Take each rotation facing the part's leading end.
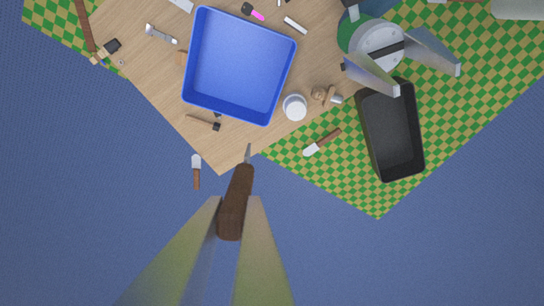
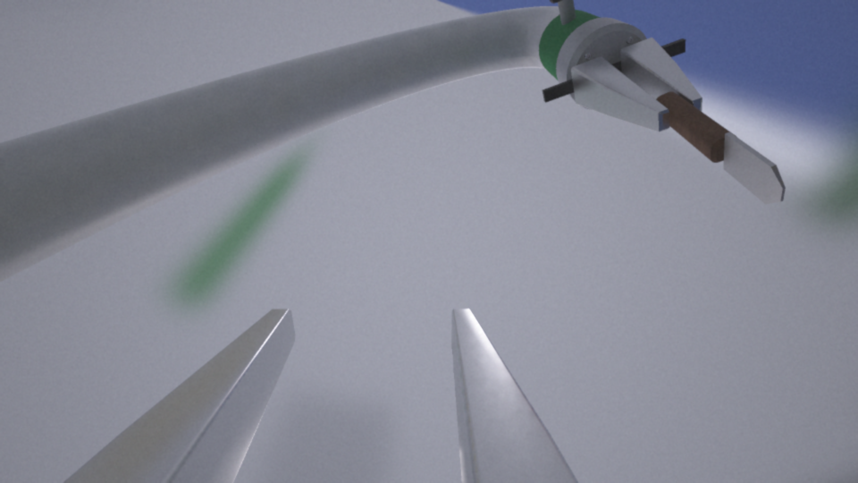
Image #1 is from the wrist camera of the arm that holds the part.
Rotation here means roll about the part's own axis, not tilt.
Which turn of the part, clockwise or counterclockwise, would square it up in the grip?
Clockwise

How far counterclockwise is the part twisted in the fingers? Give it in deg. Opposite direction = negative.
+4.6
